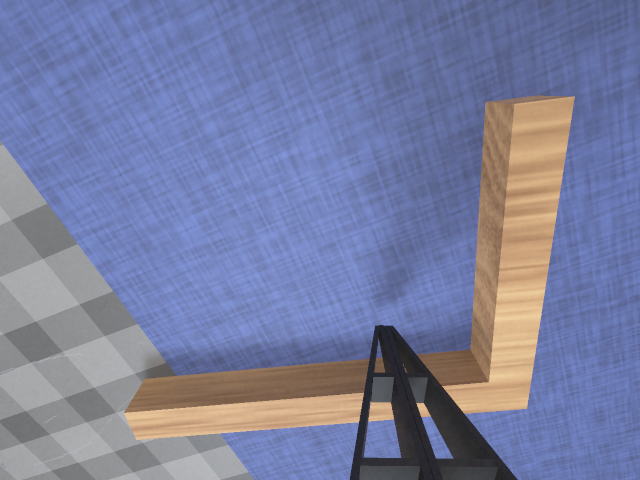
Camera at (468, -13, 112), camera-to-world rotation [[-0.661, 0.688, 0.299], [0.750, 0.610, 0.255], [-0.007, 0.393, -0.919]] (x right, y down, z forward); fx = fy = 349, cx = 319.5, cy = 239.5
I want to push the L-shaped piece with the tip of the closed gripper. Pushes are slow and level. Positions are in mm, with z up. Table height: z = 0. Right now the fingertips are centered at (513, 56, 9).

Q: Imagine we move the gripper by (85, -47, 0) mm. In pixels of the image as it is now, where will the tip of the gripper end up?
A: (147, 396)

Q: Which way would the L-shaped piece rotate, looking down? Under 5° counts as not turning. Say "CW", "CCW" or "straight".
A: straight

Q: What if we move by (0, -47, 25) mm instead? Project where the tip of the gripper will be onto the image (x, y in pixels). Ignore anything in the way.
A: (272, 294)
